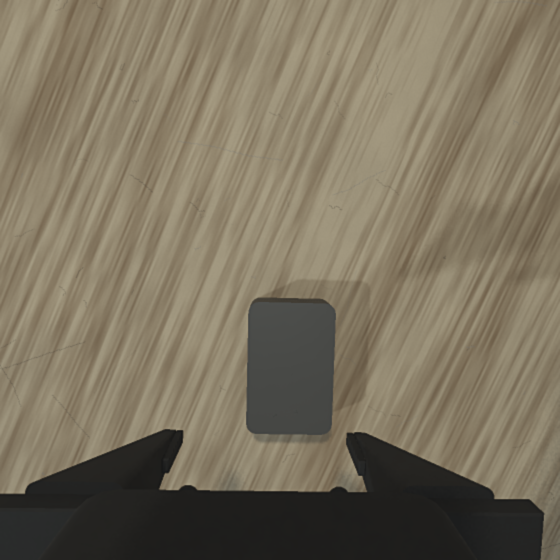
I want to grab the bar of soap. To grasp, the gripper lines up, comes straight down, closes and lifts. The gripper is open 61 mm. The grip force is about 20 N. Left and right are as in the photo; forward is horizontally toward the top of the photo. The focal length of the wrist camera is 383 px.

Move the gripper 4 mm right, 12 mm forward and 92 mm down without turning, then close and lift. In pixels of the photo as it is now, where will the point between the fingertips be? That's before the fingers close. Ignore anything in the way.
(274, 346)

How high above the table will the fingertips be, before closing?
14 mm

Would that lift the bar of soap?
No

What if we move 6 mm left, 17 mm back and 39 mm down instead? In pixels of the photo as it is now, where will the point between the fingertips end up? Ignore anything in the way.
(253, 432)

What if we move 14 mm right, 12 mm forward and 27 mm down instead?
(297, 382)

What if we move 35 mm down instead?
(266, 401)

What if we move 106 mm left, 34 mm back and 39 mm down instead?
(43, 468)

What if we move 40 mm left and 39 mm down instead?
(182, 398)

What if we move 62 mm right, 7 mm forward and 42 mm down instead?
(393, 381)

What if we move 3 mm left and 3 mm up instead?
(257, 440)

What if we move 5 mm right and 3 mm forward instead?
(279, 430)
